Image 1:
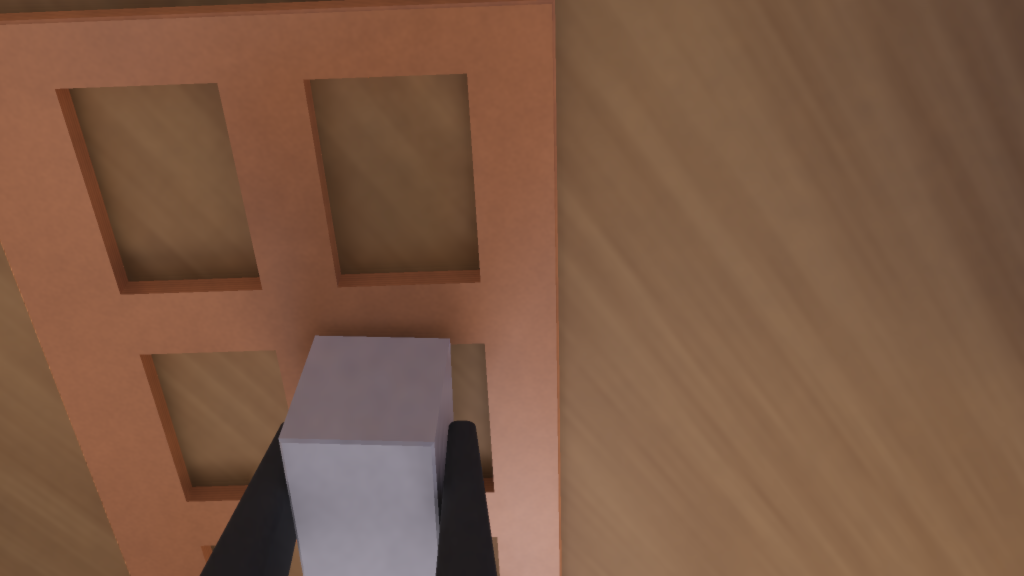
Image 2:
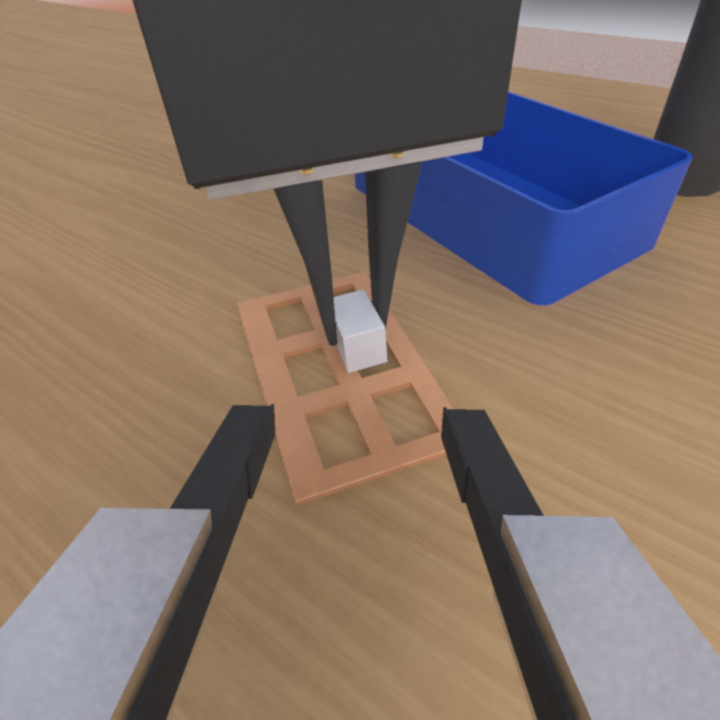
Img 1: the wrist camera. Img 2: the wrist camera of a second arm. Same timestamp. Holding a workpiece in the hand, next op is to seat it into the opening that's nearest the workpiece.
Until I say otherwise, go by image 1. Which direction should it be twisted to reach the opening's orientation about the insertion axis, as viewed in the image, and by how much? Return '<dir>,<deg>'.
counterclockwise,2

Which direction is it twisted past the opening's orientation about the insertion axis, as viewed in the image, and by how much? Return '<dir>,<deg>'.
clockwise,2

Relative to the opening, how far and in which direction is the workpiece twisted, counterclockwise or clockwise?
It's twisted 2° clockwise.

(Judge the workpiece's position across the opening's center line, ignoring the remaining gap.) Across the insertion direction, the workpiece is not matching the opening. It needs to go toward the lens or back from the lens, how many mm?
Back from the lens, 2.5 mm.

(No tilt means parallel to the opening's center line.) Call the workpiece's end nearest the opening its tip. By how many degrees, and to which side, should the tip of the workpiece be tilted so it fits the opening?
2° to the left

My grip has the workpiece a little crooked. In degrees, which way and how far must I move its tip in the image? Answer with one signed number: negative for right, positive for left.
2°

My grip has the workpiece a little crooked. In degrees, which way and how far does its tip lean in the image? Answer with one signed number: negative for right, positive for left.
-2°

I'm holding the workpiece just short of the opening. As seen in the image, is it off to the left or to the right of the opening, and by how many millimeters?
To the left, 5.8 mm

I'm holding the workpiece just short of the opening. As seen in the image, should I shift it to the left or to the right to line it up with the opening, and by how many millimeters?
To the right, 5.8 mm

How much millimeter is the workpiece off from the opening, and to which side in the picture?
5.8 mm to the left
